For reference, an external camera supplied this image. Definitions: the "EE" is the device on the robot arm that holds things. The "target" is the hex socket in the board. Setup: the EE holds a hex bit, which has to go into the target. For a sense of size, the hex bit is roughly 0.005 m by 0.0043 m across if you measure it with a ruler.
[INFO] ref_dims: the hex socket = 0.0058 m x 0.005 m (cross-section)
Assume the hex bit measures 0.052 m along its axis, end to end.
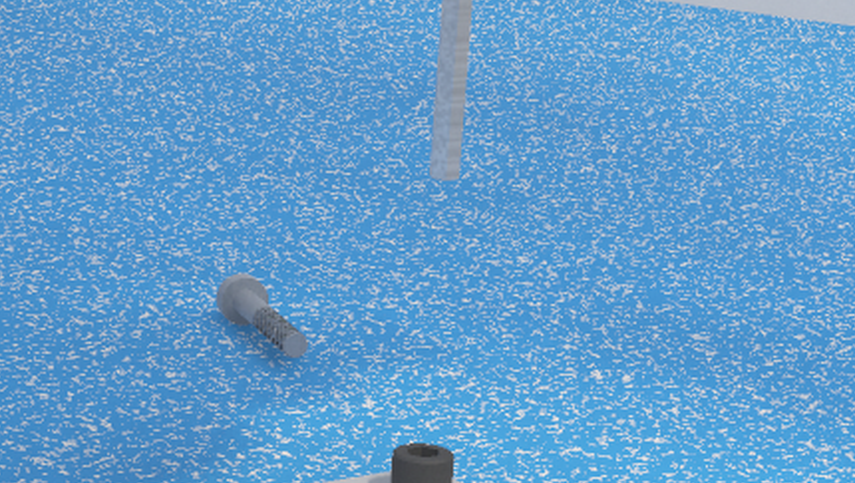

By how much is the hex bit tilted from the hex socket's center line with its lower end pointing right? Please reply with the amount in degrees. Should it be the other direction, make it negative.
0
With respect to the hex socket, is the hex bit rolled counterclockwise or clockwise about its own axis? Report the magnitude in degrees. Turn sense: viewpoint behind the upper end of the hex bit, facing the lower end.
Hard to tell from this view: probably between 22° clockwise and 7° counterclockwise. I'd look again from closer, or from another side.
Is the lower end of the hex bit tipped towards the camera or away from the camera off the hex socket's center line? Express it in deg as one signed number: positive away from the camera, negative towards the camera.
0
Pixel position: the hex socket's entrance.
(423, 452)
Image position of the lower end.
(444, 177)
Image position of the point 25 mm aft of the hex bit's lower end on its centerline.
(455, 18)
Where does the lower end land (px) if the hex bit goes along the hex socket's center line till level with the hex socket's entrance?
(424, 452)
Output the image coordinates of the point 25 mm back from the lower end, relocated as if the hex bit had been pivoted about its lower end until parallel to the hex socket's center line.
(455, 18)
